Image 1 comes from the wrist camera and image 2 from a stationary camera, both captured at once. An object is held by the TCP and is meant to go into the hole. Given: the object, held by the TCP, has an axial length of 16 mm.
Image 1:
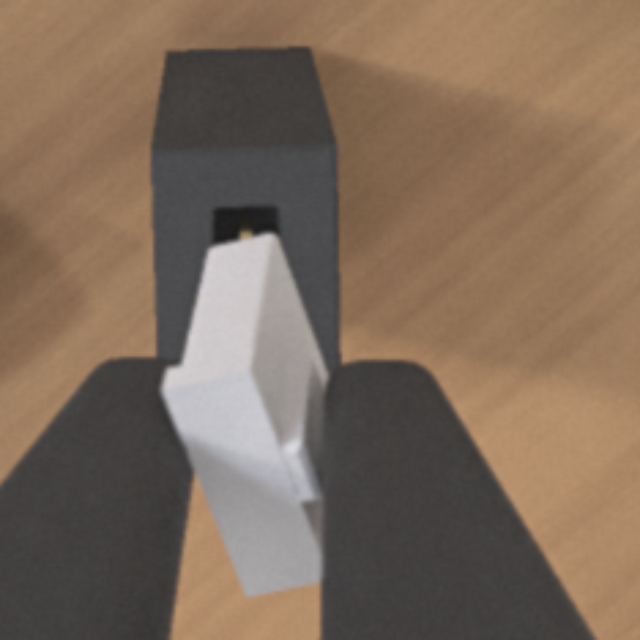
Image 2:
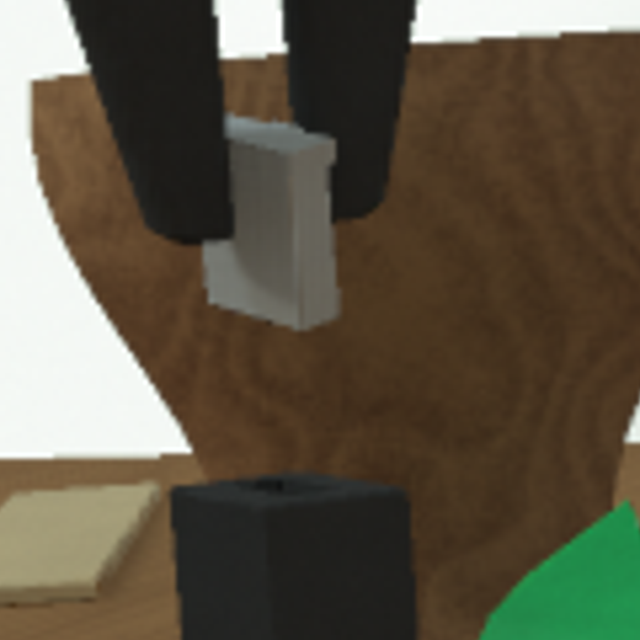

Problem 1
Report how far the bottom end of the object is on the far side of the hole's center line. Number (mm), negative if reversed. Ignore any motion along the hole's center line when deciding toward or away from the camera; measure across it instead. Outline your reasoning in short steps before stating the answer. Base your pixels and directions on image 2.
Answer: Image 2: leading end at [273, 311], hole at [285, 487]
Image 1: leading end at [273, 324], hole at [247, 296]
Let g be the gap along the axis, d the offset away from image 2's camera, and s the offset to the right in image 2
s ≈ 0.2 mm
In image 2 it looks 15.3 mm out along the axis: 0.99 g + 0.11 d = 15.3
In image 1 it looks 1.8 mm out along the axis: 0.31 g - 0.87 d + 0.39 s = 1.8
Solving: g = 15.1 mm, d = 3.4 mm
=> 3.4
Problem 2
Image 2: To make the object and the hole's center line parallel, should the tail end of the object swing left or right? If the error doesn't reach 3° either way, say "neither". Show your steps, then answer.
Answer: Leading end at [273, 311]
10 mm back along its center line: [262, 201]
If it were straight, that would be at [264, 196]
The difference has a component of 2.0 px left
At about 11.59 px/mm, that's 2.0 / 11.59 = 0.2 mm
Its tail end leans asin(0.2 / 10) = 1° that way, so its leading end points right
=> neither
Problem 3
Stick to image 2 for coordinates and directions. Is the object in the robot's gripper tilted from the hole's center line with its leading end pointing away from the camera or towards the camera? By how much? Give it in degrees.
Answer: away, 16°
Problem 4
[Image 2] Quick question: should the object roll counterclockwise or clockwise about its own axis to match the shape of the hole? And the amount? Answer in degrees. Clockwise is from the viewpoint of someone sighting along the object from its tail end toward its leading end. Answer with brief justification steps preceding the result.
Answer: Across its leading end, its midline runs from [253, 319] to [292, 304]
Matched to the hole, that would run from [249, 317] to [296, 306]
So it's rolled about 16° counterclockwise
=> clockwise, 16°
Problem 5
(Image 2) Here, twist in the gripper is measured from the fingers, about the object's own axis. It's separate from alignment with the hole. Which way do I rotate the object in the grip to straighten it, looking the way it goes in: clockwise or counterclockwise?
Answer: clockwise
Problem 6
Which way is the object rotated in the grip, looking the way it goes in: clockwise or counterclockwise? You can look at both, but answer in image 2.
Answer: counterclockwise
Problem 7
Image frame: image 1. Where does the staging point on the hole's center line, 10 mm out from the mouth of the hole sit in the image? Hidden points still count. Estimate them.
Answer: [250, 344]
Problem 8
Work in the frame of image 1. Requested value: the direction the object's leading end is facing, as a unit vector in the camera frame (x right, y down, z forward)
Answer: [0.06, -0.38, 0.92]
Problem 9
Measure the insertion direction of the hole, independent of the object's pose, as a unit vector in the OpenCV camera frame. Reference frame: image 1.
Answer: [-0.06, -0.14, 0.99]
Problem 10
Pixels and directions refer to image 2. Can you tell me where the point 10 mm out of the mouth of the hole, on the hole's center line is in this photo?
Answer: [276, 372]
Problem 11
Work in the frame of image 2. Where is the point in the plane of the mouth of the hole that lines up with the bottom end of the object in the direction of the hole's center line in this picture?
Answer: [286, 482]
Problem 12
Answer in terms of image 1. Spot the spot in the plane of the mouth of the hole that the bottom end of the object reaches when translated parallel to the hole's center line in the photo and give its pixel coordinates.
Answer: [267, 255]
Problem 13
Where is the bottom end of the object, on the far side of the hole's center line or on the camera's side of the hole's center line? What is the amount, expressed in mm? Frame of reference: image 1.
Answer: camera's side, 3.0 mm
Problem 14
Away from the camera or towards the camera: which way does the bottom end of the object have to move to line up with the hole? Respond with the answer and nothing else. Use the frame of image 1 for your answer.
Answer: away
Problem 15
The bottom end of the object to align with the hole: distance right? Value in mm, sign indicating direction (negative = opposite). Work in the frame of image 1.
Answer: -1.6
